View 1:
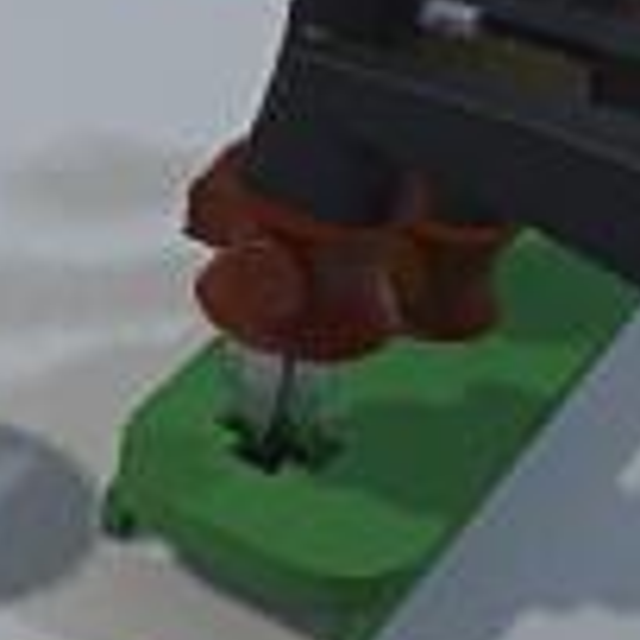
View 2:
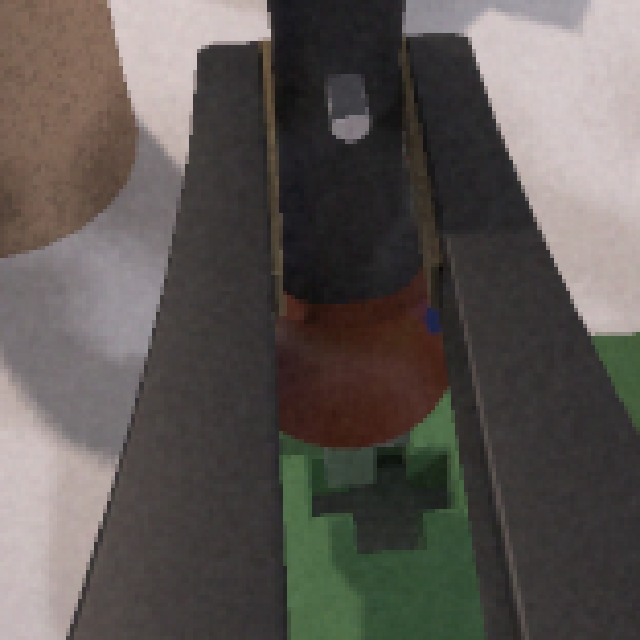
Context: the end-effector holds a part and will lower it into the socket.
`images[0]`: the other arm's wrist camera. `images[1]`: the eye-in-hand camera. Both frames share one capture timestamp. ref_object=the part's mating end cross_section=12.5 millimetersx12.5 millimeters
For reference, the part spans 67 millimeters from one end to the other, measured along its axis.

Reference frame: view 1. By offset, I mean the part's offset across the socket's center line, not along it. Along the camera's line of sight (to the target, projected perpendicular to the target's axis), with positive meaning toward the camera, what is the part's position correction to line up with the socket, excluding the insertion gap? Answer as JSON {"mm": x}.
{"mm": -4}
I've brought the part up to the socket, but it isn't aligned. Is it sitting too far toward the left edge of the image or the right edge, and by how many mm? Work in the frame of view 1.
The left edge, 1 mm
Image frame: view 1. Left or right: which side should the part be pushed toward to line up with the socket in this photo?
right
